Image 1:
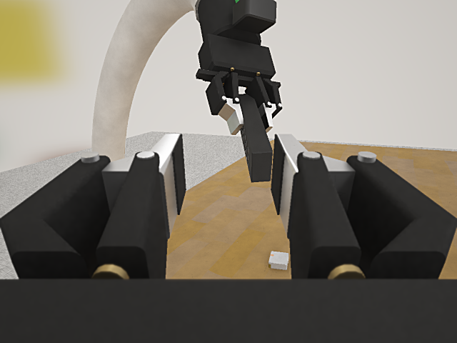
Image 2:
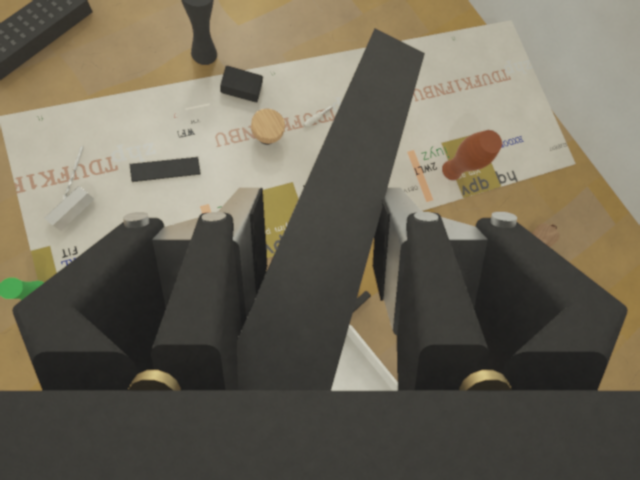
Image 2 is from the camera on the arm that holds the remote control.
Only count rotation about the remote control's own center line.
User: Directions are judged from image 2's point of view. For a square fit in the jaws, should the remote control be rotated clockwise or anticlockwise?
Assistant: anticlockwise
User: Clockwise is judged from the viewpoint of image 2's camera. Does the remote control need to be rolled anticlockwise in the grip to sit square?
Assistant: yes
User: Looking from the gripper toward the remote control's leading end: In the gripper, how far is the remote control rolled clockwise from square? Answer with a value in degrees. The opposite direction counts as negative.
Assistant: 18
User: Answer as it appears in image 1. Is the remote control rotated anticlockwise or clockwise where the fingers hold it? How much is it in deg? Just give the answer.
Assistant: 18° anticlockwise
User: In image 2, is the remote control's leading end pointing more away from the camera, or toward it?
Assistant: away
